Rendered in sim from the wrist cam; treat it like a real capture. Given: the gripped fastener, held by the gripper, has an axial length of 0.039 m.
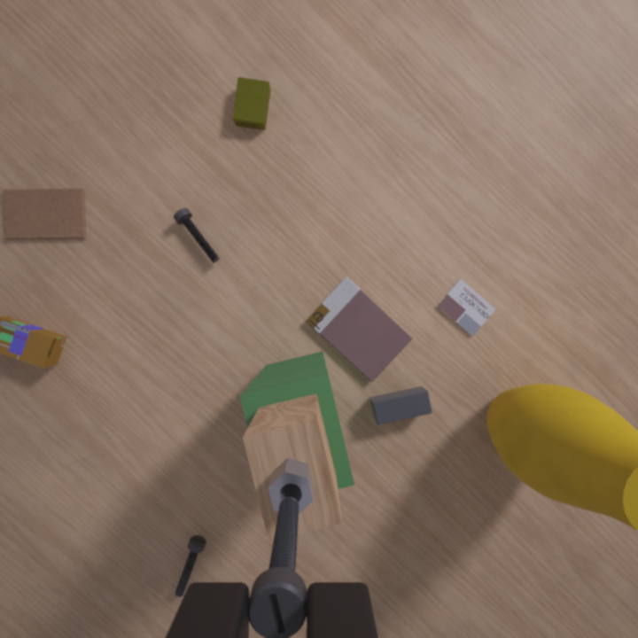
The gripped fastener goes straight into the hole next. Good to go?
Yes. It's lined up and straight, so guide it straight in.
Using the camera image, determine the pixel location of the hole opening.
[290, 494]
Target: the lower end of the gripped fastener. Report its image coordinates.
[289, 506]
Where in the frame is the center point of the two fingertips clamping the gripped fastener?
[278, 615]
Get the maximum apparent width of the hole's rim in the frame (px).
23 px
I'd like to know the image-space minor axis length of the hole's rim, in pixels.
22 px
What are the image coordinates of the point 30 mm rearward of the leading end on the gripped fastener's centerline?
[280, 579]
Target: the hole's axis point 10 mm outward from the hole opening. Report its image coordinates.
[288, 511]
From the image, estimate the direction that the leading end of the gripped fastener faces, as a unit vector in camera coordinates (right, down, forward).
[-0.02, -0.03, 1.00]
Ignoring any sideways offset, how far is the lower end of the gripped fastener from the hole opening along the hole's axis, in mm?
6.4 mm
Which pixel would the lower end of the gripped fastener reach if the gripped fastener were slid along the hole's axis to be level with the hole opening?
[290, 495]
